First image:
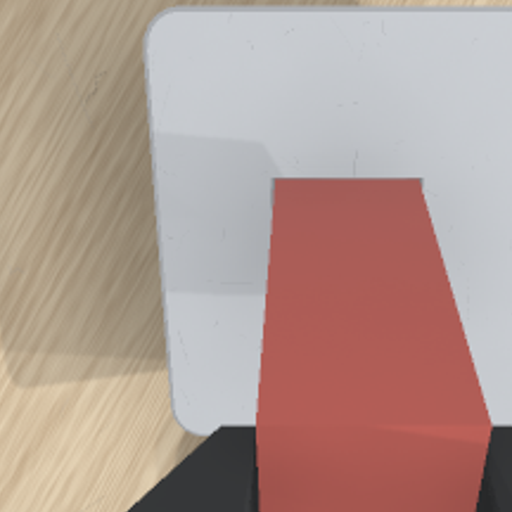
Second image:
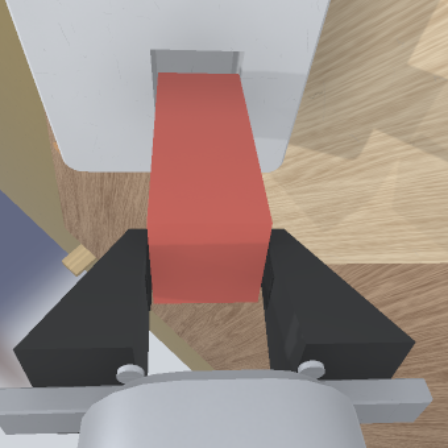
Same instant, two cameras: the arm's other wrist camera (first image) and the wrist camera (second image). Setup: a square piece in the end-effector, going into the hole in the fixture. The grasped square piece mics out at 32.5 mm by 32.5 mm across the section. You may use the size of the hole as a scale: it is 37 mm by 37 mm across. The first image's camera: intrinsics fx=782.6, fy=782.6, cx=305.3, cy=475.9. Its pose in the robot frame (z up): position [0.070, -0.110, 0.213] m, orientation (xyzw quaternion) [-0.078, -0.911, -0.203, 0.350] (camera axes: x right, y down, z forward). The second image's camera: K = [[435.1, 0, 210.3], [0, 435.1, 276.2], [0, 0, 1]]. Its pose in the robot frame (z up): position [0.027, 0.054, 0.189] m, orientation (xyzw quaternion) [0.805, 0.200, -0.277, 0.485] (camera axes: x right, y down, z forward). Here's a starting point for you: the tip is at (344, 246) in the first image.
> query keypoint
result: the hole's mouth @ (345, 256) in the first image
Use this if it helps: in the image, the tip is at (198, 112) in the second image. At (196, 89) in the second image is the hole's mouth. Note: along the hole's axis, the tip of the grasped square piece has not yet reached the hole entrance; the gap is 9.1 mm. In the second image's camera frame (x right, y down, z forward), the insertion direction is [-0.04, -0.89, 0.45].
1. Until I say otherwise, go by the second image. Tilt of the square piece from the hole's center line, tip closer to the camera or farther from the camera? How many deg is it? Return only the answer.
16° farther

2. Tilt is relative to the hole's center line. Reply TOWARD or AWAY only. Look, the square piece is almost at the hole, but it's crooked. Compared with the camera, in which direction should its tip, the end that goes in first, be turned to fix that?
TOWARD

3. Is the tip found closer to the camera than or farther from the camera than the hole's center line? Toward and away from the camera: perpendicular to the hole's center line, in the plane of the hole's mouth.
Farther

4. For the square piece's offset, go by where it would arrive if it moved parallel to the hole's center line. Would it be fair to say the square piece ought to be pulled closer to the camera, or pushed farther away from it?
pulled

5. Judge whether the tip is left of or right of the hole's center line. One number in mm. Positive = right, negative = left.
0.4

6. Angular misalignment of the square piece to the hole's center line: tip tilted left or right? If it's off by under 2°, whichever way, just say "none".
none
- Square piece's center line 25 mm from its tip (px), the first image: (349, 297)
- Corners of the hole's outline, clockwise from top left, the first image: (270, 177), (423, 177), (414, 328), (272, 328)
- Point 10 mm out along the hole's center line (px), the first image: (347, 263)
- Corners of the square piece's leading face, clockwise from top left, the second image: (158, 72), (239, 74), (232, 146), (161, 145)
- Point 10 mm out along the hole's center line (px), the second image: (197, 106)
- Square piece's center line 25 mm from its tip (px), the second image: (200, 142)
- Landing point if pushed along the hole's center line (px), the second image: (197, 97)
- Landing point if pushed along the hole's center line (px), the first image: (343, 241)
